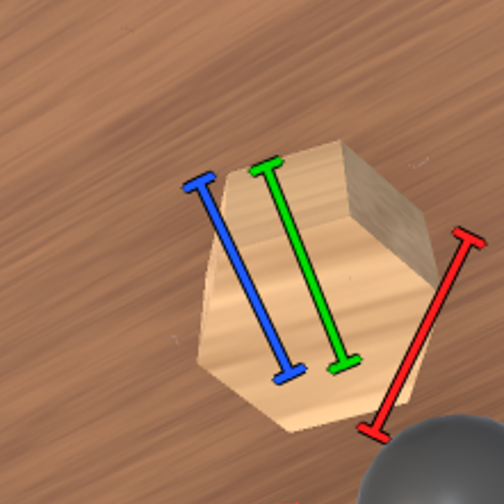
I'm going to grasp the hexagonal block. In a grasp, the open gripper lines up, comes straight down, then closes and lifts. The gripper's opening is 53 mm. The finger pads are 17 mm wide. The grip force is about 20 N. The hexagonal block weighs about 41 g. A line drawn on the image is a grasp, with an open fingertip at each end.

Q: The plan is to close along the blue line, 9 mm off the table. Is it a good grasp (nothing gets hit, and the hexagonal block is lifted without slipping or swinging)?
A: Yes
